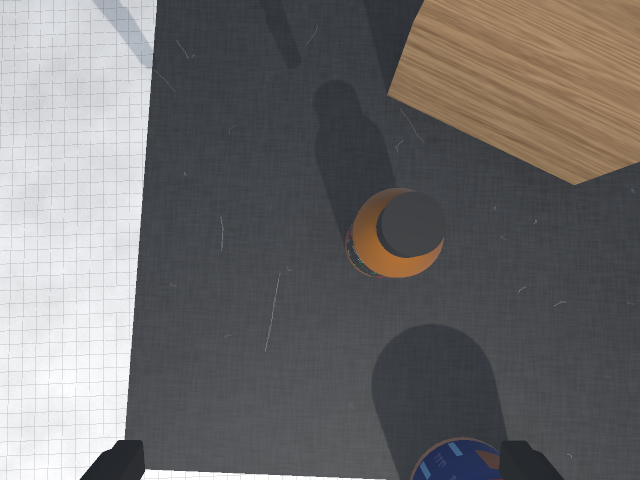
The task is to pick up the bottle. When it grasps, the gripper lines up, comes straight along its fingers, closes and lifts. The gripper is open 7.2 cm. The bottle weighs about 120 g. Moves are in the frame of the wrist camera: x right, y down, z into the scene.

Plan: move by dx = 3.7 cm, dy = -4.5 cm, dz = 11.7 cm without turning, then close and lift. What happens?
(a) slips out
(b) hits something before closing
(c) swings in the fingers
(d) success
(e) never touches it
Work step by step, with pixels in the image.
Open fingertips: (321, 237) and (473, 236)
Their height above the table: 9.9 cm
Way in: clear.
The fingers overlap it by 2.1 cm from their tips.
Width at the pads: 2.7 cm
Once gripped, the pads press on it about 10° from head-on.
Weight: about 120 g
Center of mass: (389, 237)
The pads can hold that.
Answer: d

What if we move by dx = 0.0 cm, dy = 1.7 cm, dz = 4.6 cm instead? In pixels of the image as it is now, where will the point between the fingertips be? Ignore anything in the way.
(320, 437)
